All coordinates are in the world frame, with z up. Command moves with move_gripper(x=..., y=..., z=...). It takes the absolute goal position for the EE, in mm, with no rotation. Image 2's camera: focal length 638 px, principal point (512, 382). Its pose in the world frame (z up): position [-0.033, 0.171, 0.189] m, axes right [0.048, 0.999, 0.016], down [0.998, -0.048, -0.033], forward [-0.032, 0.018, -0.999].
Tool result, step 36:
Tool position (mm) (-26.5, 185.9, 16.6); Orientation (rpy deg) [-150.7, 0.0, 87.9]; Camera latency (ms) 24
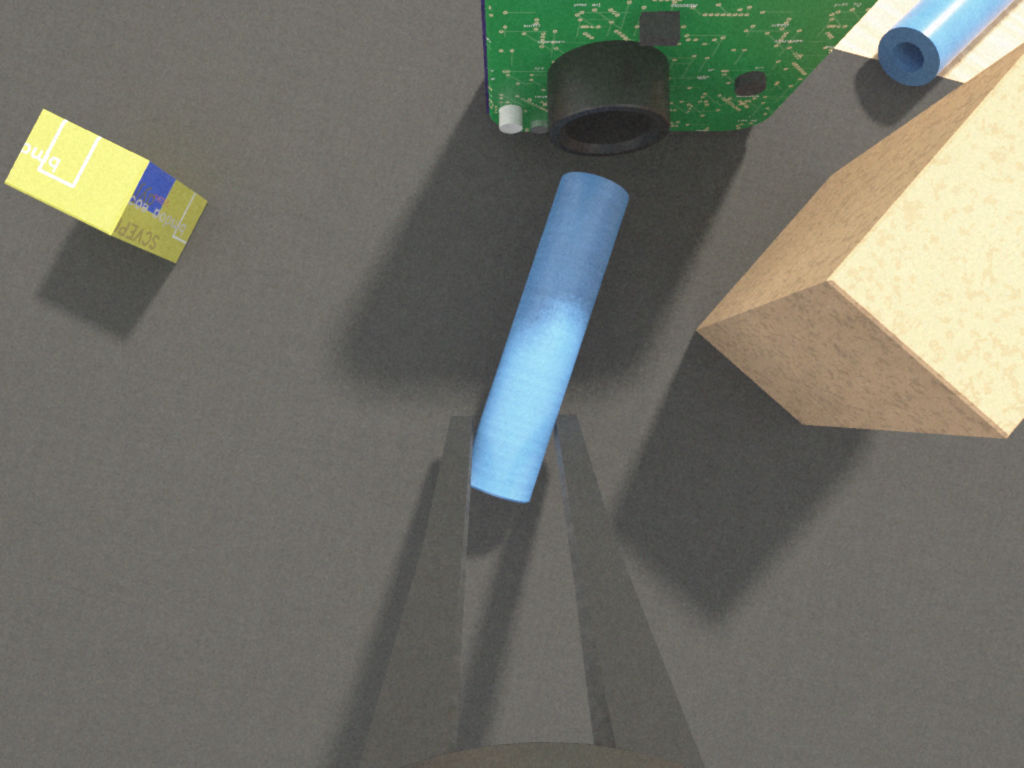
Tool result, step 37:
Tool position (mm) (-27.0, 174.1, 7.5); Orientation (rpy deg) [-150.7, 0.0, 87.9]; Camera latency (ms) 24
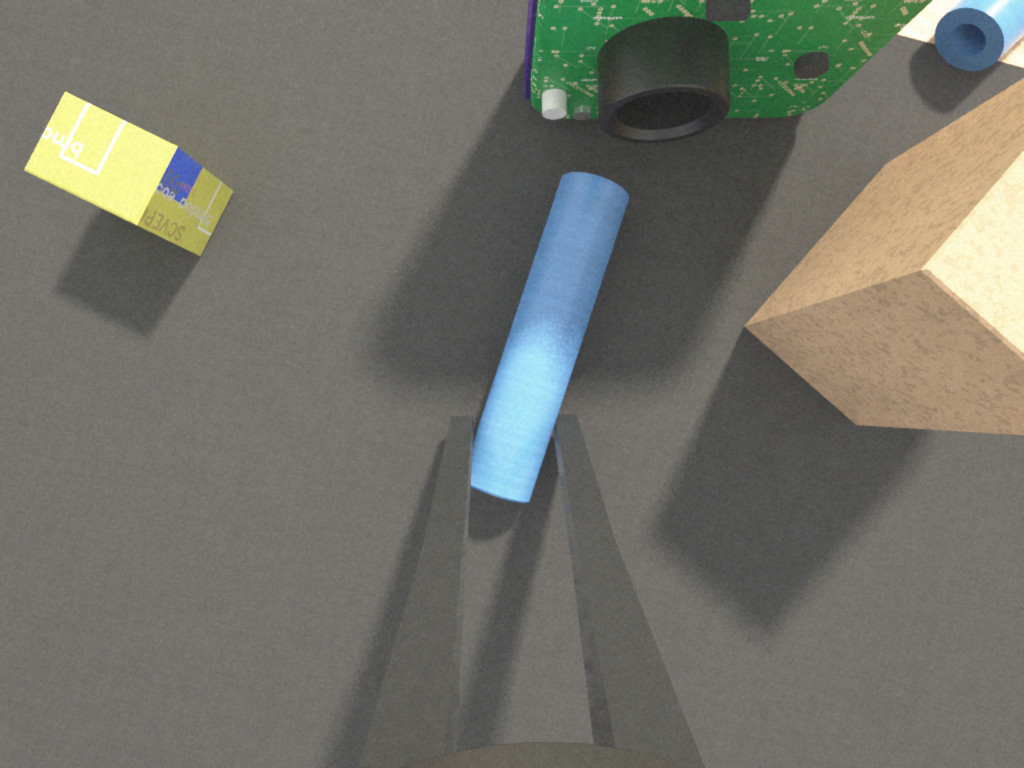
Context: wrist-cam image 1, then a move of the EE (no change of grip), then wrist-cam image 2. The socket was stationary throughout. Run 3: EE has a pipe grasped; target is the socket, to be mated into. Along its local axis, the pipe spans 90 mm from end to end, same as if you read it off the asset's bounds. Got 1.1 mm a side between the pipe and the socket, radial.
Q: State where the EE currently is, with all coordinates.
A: (-27.0, 174.1, 7.5)
